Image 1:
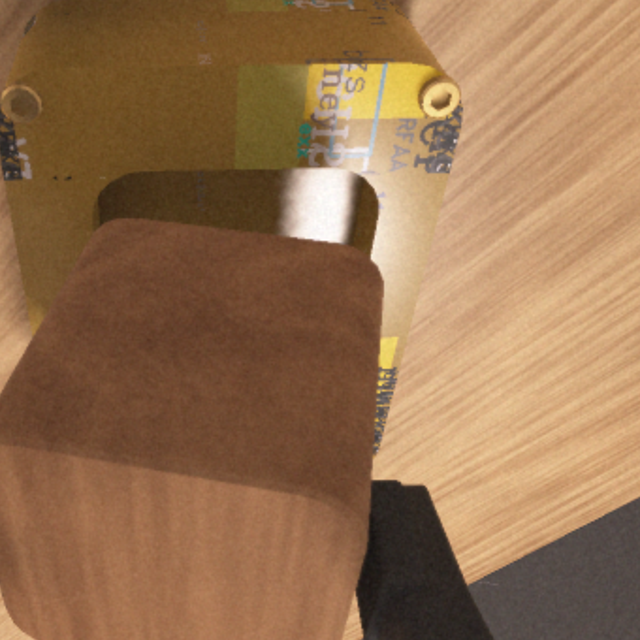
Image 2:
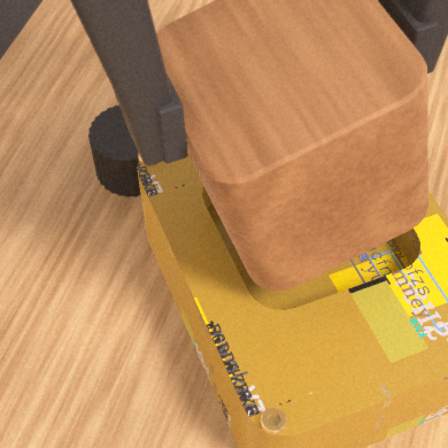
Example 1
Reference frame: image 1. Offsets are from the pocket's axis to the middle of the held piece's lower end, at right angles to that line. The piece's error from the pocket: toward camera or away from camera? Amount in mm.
Away from camera, 1 mm.
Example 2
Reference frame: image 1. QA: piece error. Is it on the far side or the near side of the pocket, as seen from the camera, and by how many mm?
Far side, 1 mm
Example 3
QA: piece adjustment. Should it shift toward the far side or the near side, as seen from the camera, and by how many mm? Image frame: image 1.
Near side, 1 mm
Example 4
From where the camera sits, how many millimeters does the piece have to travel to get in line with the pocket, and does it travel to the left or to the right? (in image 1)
2 mm, to the right
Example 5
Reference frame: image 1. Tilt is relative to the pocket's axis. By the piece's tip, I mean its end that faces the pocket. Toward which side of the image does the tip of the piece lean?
Right
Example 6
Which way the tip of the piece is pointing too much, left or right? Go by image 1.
It points too much to the right.
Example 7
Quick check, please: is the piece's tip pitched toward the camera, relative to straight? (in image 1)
No
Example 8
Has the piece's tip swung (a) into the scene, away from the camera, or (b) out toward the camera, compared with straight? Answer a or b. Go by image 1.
a
